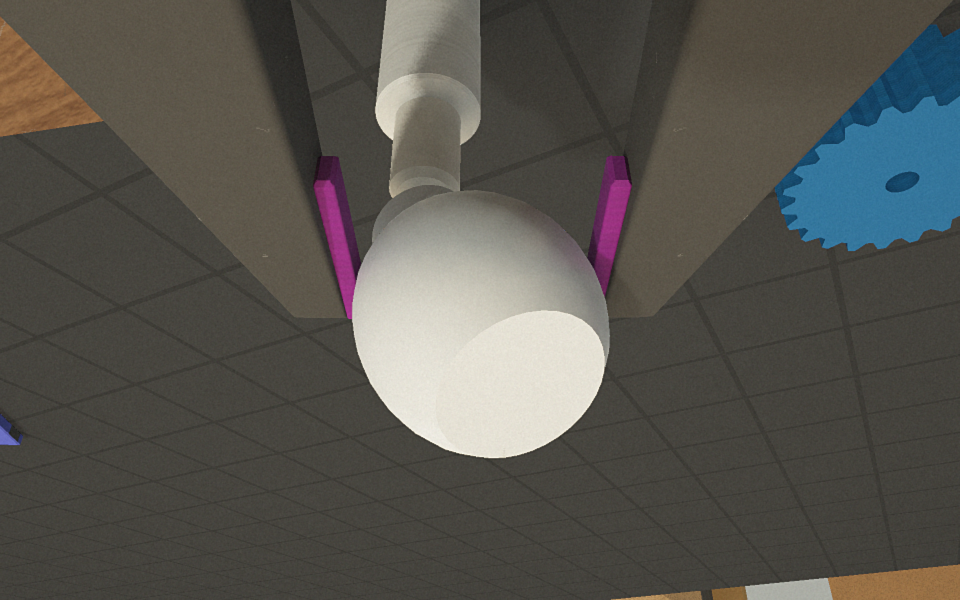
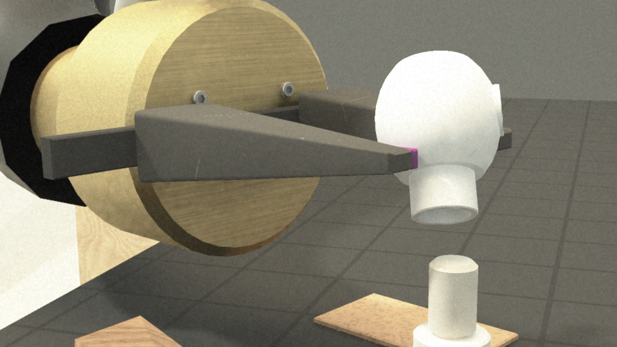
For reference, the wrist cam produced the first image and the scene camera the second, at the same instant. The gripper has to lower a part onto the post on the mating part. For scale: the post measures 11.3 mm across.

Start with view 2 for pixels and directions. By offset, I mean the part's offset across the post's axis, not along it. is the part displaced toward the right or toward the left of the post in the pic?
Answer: toward the left
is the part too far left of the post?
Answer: yes
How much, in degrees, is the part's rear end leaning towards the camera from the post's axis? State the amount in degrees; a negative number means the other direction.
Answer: -30
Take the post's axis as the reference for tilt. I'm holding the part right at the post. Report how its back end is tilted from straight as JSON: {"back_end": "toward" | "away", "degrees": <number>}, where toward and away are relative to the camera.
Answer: {"back_end": "away", "degrees": 30}
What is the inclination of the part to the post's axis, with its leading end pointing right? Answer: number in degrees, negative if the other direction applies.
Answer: +6
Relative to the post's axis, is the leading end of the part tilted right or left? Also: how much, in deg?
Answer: Right, 6 degrees
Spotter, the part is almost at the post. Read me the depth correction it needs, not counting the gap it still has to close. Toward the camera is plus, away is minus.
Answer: +2 mm
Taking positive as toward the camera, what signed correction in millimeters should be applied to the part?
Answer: +2 mm
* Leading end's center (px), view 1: (423, 232)
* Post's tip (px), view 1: (424, 195)
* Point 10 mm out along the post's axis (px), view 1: (421, 246)
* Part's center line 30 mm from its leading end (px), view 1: (496, 347)
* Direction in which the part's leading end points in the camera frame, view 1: [-0.35, -0.51, 0.79]
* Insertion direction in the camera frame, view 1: [0.00, -0.84, 0.54]
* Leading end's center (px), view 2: (444, 216)
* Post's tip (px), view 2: (453, 260)
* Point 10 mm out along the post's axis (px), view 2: (454, 218)
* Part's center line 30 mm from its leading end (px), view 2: (435, 98)
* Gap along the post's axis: 10 mm
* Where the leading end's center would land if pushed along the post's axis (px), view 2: (443, 257)
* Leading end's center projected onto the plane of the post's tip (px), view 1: (425, 182)
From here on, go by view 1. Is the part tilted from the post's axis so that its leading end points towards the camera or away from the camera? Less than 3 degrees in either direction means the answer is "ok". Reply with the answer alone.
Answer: Away
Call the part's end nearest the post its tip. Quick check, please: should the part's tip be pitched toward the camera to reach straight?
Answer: Yes
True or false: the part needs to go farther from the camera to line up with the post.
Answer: True
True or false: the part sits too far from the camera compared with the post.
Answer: False
